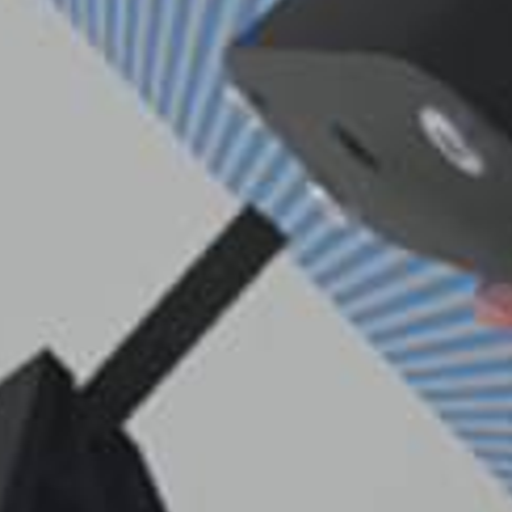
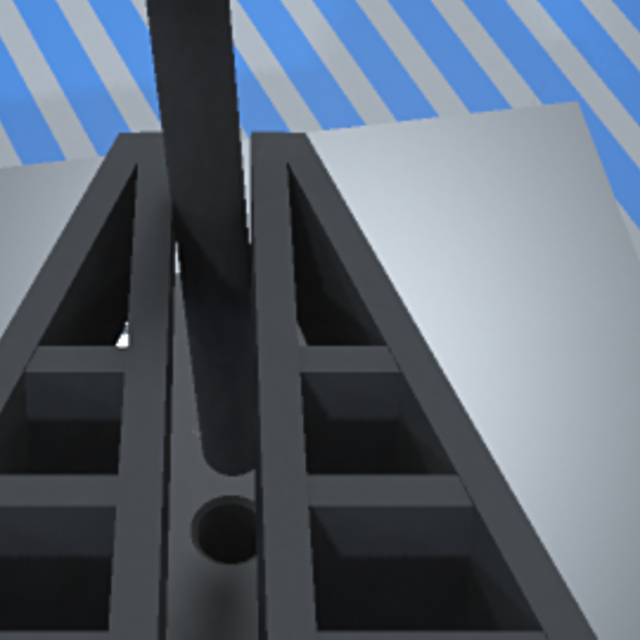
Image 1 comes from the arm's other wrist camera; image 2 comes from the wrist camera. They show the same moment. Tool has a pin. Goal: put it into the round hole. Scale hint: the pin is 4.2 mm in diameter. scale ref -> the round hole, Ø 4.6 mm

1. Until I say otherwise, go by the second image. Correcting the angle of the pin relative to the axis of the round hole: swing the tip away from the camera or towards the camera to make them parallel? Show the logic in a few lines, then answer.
Tip at (234, 447)
30 mm back along its center line: (204, 165)
If it were straight, that would be at (237, 133)
The difference has a component of 31.1 px towards the camera
At about 13.63 px/mm, that's 31.1 / 13.63 = 2.3 mm
Its rear end leans asin(2.3 / 30) = 4° that way, so its tip points away from the camera
Final answer: towards

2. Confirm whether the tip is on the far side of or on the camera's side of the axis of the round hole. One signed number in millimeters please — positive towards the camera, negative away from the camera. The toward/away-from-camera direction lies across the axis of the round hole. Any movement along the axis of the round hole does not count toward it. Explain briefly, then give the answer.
The second image: tip at (234, 447), round hole at (231, 530)
The first image: tip at (267, 222), round hole at (357, 151)
Let g be the gap along the axis, d the offset away from the second image's camera, and s the offset to the right in the second image
s ≈ 0.1 mm
In the second image it looks 5.2 mm out along the axis: 0.53 g + 0.85 d = 5.2
In the first image it looks 7.8 mm out along the axis: 0.98 g + 0.17 d - 0.08 s = 7.8
Solving: g = 7.7 mm, d = 1.3 mm
Final answer: -1.3

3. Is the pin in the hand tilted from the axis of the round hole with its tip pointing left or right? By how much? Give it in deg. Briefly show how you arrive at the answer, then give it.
Tip at (234, 447)
30 mm back along its center line: (204, 165)
If it were straight, that would be at (237, 133)
The difference has a component of 32.4 px left
At about 18.32 px/mm, that's 32.4 / 18.32 = 1.8 mm
Its rear end leans asin(1.8 / 30) = 3° that way, so its tip points right
Final answer: right, 3°
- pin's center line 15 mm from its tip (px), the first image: (124, 380)
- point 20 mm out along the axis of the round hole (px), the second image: (233, 348)
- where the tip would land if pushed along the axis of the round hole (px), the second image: (233, 514)
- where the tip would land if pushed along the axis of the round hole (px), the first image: (348, 147)

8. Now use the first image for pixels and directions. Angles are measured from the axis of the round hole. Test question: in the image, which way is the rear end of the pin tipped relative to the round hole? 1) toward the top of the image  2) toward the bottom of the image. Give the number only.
2
